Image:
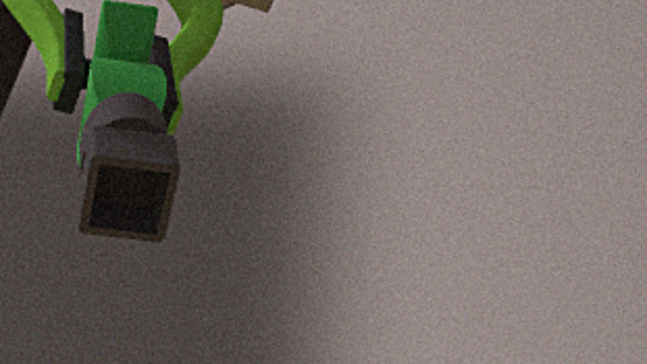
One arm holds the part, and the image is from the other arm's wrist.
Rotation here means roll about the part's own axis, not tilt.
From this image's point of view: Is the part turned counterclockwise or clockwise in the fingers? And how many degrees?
10° counterclockwise
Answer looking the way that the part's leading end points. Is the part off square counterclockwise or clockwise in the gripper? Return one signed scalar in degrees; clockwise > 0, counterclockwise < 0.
10
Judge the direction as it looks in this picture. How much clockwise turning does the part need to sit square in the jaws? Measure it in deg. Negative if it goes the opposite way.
10
